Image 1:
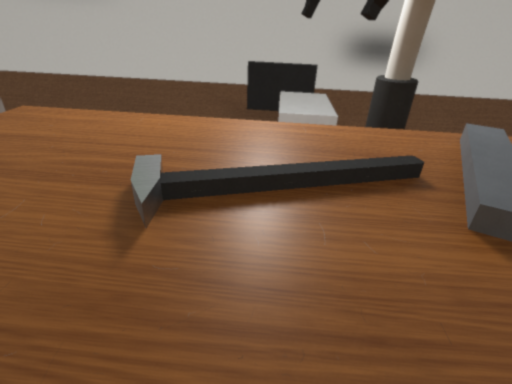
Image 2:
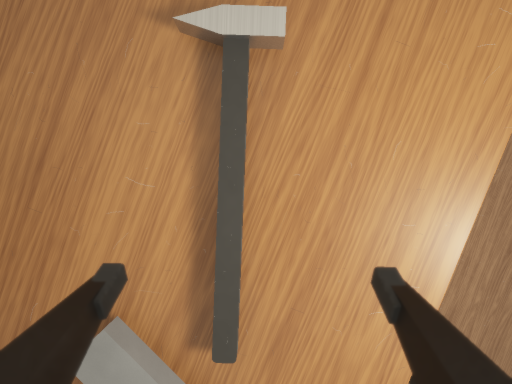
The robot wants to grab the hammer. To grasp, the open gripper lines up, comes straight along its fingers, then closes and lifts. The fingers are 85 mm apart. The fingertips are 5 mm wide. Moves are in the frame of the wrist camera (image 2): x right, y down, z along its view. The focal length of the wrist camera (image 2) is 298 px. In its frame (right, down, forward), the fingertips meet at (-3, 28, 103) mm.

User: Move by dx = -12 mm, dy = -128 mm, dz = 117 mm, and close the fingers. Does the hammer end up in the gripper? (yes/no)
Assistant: yes

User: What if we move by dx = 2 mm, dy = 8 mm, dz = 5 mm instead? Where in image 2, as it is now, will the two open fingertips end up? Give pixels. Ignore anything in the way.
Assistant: (137, 290) and (370, 294)

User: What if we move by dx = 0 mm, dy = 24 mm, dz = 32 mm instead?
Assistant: (157, 304) and (344, 307)

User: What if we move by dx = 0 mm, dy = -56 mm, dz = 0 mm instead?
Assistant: (126, 109) and (371, 111)

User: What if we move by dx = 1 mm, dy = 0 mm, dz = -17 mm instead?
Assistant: (106, 286) and (398, 290)
